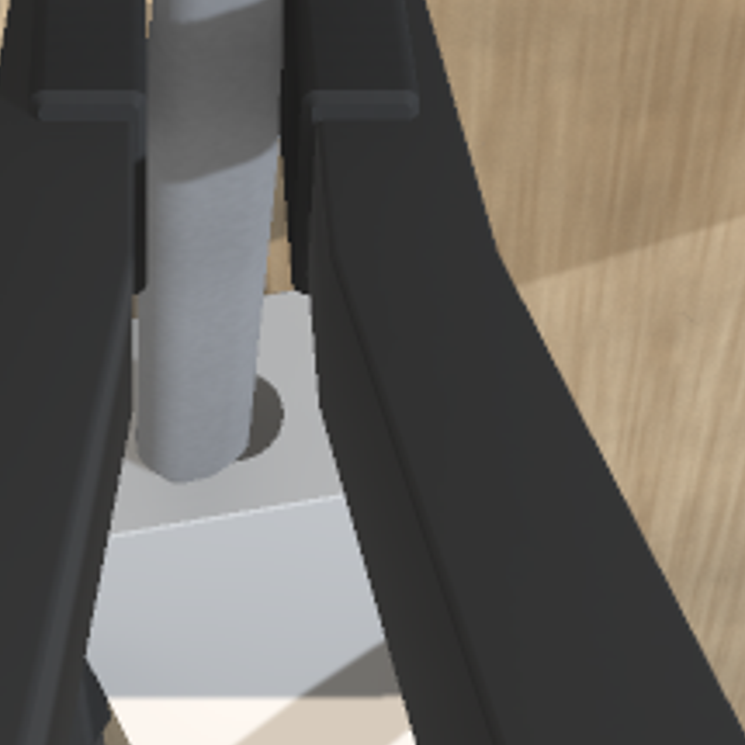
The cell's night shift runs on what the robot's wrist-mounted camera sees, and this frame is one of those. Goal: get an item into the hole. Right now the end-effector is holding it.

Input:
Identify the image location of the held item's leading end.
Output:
(191, 461)
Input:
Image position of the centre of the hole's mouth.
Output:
(213, 419)
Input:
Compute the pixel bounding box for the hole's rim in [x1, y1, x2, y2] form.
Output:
[144, 371, 283, 468]
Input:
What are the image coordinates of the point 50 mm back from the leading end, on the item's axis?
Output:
(211, 97)
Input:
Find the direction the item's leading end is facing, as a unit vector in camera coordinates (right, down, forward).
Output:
[-0.02, 0.51, 0.86]
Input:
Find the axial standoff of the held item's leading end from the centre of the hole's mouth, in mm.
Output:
0.5 mm
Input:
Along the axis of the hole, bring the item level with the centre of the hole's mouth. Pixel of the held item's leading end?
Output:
(192, 464)
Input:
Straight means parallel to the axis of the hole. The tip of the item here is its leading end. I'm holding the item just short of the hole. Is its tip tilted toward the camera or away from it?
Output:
Away from the camera.
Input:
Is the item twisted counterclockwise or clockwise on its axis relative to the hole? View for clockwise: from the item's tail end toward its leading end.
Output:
counterclockwise
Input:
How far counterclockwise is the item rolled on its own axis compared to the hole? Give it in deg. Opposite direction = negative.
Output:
+7
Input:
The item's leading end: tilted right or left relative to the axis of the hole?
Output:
left
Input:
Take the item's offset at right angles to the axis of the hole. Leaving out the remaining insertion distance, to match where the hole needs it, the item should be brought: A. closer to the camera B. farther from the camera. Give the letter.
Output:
B
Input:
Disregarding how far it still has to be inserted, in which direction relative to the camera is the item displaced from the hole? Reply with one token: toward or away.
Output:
toward
